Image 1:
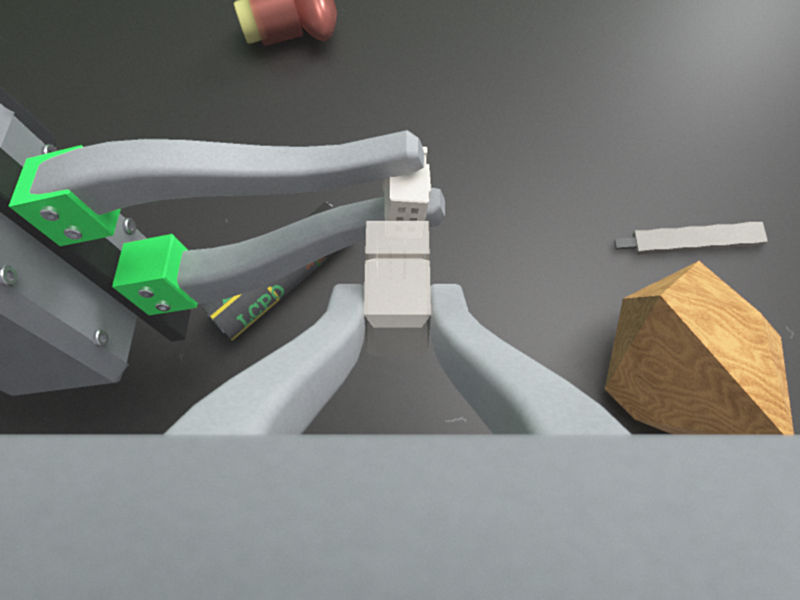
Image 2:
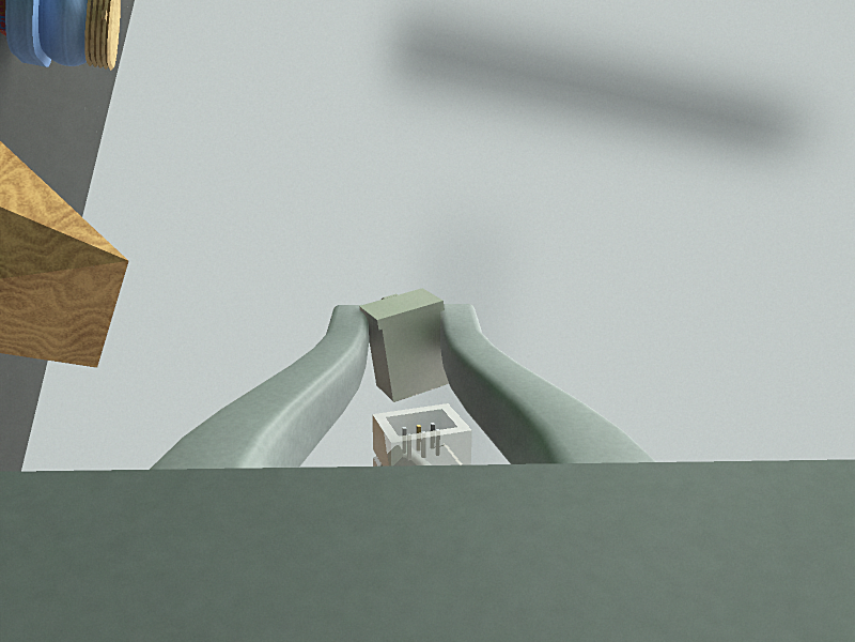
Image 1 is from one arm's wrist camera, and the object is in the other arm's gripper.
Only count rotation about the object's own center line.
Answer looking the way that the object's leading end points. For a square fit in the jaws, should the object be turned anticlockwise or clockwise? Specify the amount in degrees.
24.4° clockwise
